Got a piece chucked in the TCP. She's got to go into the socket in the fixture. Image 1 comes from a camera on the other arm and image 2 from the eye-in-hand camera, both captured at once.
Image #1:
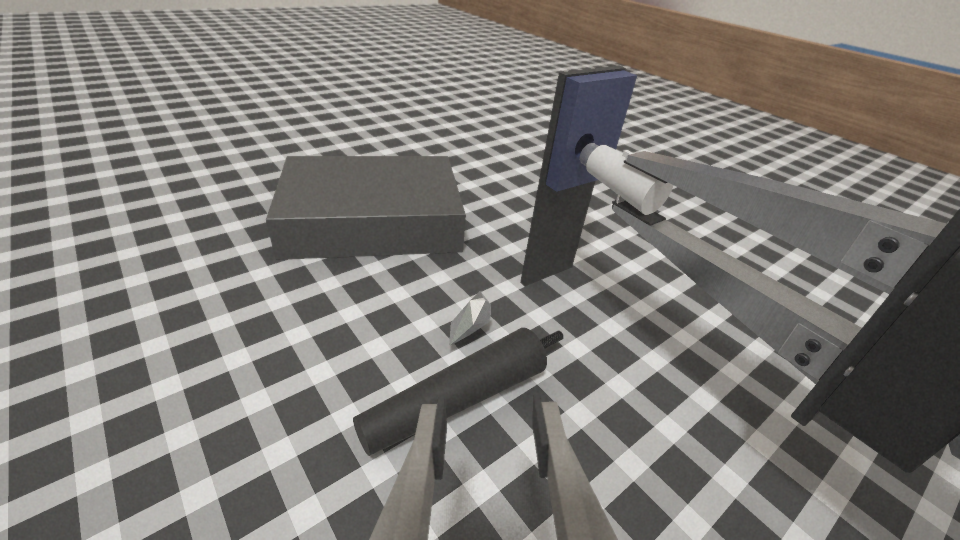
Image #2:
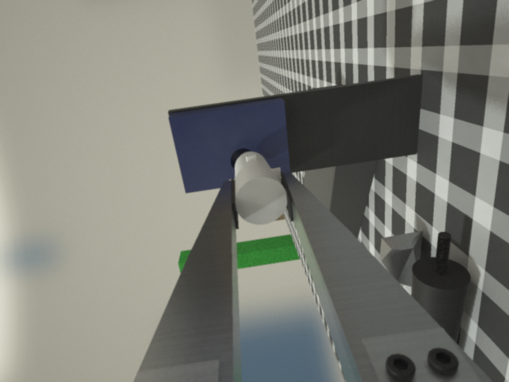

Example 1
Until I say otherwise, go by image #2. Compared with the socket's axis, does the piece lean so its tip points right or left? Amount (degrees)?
2 degrees left

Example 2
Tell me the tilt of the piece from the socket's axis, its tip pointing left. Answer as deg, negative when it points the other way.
+2
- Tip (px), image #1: (587, 153)
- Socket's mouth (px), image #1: (584, 145)
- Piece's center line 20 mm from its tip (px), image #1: (613, 168)
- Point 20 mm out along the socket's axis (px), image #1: (610, 159)
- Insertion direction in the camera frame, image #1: [-0.56, -0.55, 0.62]
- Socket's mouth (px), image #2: (243, 160)
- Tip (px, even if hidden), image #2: (249, 161)
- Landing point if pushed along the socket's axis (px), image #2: (248, 159)
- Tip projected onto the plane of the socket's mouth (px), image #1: (583, 150)

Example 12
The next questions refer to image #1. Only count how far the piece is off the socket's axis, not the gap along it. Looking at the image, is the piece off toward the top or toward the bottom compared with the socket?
It's off toward the bottom of the image.

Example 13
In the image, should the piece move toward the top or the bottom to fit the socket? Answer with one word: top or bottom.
top
